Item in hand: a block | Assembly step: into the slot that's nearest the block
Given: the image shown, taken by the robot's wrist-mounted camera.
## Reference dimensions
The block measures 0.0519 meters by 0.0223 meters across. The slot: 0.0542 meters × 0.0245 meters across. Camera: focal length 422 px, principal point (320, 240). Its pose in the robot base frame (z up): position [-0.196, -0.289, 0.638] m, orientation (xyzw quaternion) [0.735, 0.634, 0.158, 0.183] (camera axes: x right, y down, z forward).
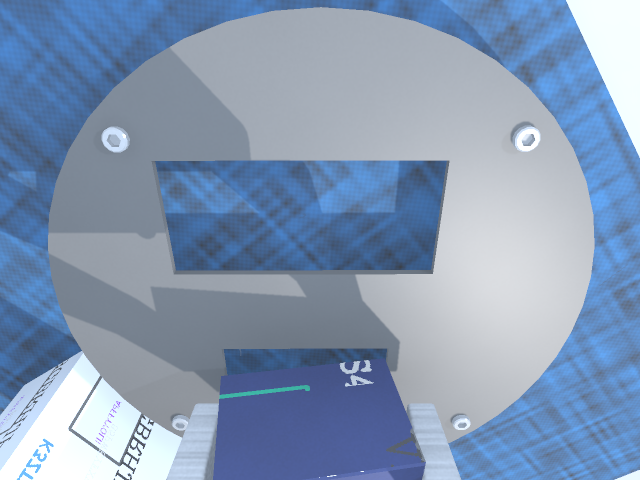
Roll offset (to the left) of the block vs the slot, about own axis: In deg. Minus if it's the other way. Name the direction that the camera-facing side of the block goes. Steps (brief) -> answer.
Across its leading end, its midline runs from (226, 400) to (380, 382)
Matched to the slot, that would run from (226, 400) to (380, 382)
So it's rolled about 0°
Final answer: 0

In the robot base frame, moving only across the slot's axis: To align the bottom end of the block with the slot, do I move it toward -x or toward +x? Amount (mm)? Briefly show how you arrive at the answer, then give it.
Move to the right ≈ -0.1 mm, along [0.19, 0.98, 0.00]
Move away from the viewer ≈ -1.4 mm, along [0.98, -0.19, 0.00]
x: -0.1 × 0.19 + -1.4 × 0.98 = -1.4 mm
Final answer: -x, 1.4 mm

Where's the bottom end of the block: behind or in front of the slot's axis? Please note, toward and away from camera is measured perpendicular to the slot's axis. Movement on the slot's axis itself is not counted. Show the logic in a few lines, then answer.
Leading end at (305, 390), slot at (305, 376)
Gap along the axis ≈ 5.0 mm
Pushed straight in, it lands at (305, 379)
Its miss has a component of 3.0 px away from the viewer
Scale that way ≈ 2.15 px/mm
Offset = 3.0 / 2.15 = 1.4 mm
Final answer: Behind

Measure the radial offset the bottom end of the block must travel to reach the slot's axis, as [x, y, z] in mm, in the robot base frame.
[-1.4, 0.2, 0.0]

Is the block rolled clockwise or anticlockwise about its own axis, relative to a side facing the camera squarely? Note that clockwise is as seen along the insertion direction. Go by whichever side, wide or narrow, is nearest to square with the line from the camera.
Clockwise

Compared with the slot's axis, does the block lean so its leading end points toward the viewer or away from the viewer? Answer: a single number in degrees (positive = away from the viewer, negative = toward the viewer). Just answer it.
0

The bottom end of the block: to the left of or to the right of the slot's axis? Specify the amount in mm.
Right, 0.1 mm

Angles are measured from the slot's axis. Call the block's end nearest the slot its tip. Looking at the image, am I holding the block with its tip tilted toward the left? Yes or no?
Yes

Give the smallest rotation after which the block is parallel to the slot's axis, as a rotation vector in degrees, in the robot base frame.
[8, -1, 0]

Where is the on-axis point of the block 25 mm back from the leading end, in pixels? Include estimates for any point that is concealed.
(315, 460)

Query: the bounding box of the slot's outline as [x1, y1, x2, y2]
[221, 348, 388, 401]

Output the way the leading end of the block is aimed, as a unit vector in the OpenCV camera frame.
[-0.15, -0.46, 0.87]
